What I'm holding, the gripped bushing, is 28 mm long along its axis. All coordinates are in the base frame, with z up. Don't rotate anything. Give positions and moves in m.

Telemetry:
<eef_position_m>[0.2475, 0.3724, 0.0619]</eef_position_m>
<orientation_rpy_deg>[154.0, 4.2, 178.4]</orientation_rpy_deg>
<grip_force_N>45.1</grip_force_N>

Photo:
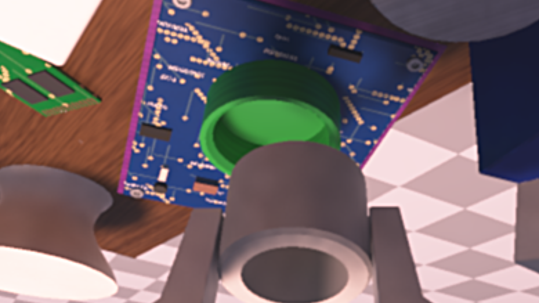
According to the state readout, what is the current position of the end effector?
[0.2475, 0.3724, 0.0619]
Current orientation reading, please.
[154.0, 4.2, 178.4]
